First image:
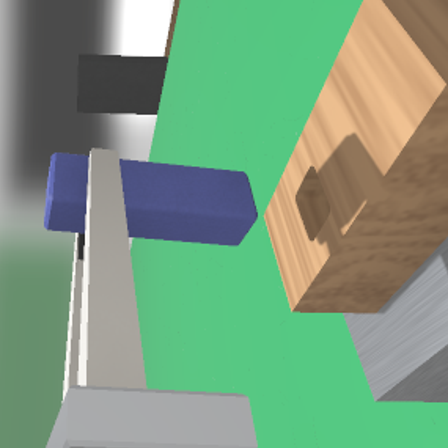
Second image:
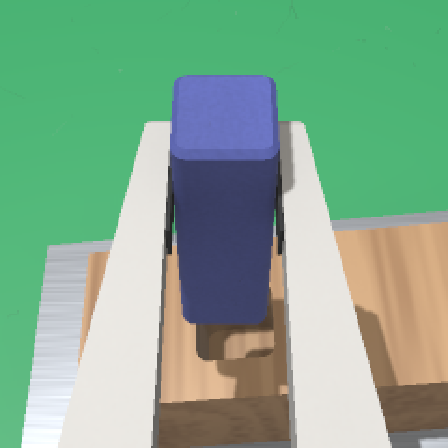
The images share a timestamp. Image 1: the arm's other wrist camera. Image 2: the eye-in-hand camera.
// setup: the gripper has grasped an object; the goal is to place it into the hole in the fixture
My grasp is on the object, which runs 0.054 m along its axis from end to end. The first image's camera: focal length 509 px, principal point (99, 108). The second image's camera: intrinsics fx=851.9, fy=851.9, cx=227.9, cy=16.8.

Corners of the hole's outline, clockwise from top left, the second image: (195, 287), (270, 281), (275, 355), (196, 362)
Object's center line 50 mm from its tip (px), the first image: (61, 192)
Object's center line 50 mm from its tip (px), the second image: (224, 126)
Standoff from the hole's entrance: 19.8 mm
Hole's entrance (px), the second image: (234, 320)
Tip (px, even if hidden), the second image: (224, 286)
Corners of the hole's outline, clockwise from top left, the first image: (312, 162), (332, 210), (310, 245), (294, 197)
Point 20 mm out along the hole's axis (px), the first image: (240, 201)
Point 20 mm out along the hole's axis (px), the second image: (223, 274)
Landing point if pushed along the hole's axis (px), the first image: (314, 210)
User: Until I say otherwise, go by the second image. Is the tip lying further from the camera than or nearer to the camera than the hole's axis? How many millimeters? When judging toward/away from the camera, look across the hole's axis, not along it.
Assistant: Nearer, 2.5 mm
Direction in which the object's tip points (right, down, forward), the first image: [0.99, 0.11, 0.12]
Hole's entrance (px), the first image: (311, 203)
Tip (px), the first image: (243, 209)
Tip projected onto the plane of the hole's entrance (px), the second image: (235, 331)
